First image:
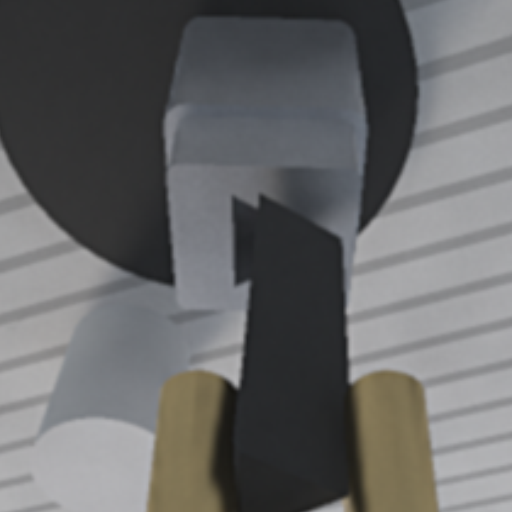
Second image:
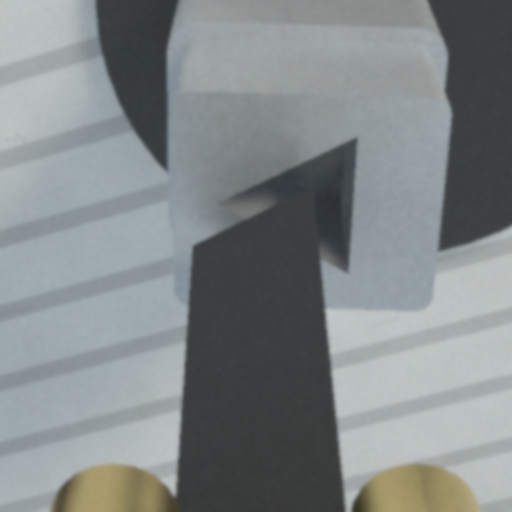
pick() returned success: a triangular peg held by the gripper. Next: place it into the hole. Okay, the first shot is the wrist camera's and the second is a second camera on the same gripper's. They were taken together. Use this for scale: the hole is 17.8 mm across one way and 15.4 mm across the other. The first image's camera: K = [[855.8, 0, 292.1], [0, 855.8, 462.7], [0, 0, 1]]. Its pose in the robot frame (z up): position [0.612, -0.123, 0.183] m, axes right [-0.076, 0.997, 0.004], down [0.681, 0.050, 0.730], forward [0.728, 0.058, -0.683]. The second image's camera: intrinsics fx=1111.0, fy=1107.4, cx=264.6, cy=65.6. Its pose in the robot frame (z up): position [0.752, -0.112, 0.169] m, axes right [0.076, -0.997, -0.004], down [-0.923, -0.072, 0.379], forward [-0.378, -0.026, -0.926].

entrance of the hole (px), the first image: (263, 243)
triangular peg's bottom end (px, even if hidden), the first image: (287, 236)
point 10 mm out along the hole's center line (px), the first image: (262, 279)
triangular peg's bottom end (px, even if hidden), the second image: (271, 241)
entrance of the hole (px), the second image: (307, 205)
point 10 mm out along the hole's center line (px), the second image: (310, 253)
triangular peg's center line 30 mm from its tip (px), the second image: (279, 443)
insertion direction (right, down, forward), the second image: [0.00, -0.38, 0.93]
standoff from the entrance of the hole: 2.6 mm
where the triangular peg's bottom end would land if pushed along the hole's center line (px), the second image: (271, 229)
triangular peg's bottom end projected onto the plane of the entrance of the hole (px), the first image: (287, 227)
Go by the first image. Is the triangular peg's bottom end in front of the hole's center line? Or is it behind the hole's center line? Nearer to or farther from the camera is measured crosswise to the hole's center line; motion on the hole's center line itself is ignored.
in front
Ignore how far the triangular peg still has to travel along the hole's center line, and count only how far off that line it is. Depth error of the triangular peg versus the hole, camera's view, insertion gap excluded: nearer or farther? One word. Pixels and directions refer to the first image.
nearer
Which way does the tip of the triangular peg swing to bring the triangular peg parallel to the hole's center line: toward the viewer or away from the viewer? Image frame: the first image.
toward
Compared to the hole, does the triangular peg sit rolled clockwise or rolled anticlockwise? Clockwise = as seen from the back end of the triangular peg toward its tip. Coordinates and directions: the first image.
anticlockwise
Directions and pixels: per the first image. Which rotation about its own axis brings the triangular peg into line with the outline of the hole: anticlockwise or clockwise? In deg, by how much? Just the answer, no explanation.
clockwise, 2°
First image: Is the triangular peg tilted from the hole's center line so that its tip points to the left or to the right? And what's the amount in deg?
right, 1°
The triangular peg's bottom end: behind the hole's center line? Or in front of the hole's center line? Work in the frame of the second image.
behind
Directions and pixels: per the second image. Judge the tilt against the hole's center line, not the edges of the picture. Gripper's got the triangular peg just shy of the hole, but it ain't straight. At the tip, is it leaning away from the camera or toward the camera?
Toward
